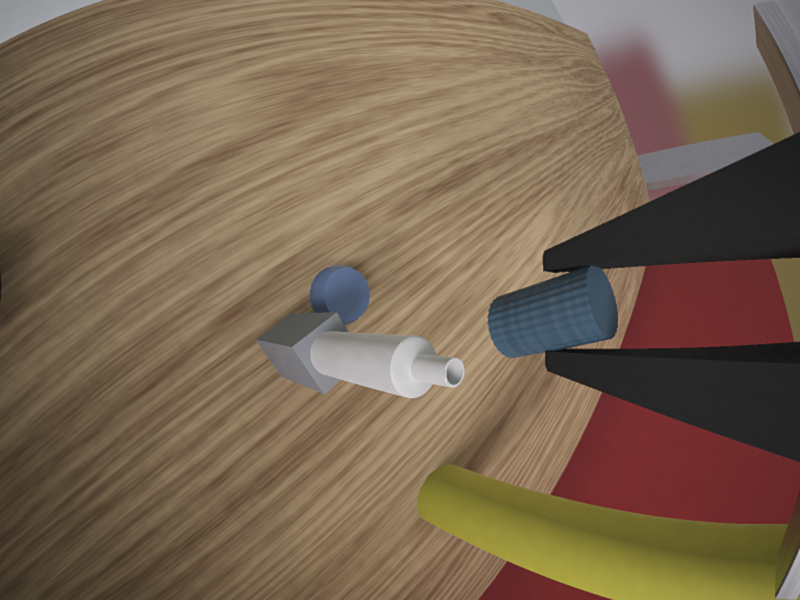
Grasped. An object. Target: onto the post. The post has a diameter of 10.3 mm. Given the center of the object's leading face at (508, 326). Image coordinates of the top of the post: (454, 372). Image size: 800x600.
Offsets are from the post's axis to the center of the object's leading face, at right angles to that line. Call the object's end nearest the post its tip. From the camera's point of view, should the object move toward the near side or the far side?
Toward the far side.
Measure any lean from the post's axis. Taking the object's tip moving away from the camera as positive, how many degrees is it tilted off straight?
5°
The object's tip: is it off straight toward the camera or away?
Away, by 5°.
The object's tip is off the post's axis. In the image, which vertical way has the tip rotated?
Down
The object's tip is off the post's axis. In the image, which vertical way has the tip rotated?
Down
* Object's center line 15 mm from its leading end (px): (559, 313)
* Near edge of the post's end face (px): (444, 372)
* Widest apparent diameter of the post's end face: 30 px
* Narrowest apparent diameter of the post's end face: 20 px
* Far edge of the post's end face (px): (464, 372)
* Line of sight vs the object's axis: 53 degrees
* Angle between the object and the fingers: 12 degrees
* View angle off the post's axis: 48 degrees
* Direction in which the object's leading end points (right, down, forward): [-0.57, 0.24, 0.79]
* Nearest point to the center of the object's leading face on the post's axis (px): (535, 382)
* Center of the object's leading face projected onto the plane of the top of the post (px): (423, 325)
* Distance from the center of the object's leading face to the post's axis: 21.6 mm
